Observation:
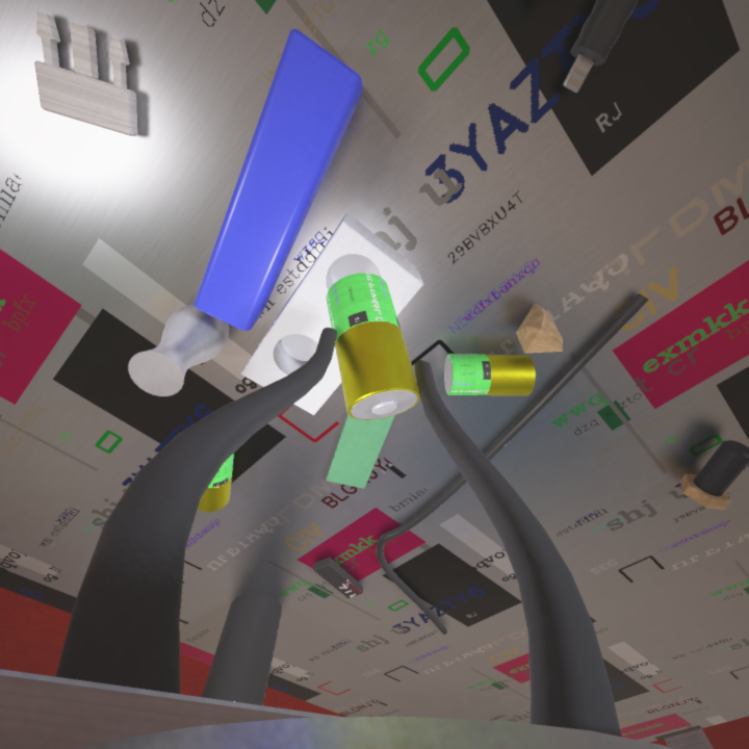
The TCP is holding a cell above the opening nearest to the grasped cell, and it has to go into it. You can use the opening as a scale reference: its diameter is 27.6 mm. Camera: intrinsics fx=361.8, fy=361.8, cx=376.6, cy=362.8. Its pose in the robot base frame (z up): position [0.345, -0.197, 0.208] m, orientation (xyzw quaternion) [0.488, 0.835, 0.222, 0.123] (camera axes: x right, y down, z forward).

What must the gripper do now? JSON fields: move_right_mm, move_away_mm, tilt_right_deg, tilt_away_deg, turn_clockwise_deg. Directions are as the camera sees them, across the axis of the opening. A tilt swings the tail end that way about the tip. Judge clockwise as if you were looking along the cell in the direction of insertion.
{"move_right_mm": -2.4, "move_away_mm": 4.9, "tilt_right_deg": -16, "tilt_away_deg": -30, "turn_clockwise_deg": 0}

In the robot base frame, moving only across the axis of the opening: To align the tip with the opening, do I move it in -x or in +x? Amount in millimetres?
5.4 mm +x

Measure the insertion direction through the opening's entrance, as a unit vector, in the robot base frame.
[0.00, 0.00, -1.00]

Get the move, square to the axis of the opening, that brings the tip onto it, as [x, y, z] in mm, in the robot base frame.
[5.4, -0.5, 0.0]
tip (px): [357, 294]
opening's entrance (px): [353, 282]
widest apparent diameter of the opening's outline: 56 px
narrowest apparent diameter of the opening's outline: 54 px
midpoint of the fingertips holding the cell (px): [377, 349]
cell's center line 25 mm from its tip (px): [369, 345]
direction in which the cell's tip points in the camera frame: [-0.21, -0.86, 0.47]
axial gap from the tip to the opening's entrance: 32.2 mm
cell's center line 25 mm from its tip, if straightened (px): [354, 318]
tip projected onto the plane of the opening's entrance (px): [359, 273]
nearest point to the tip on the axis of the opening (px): [350, 305]
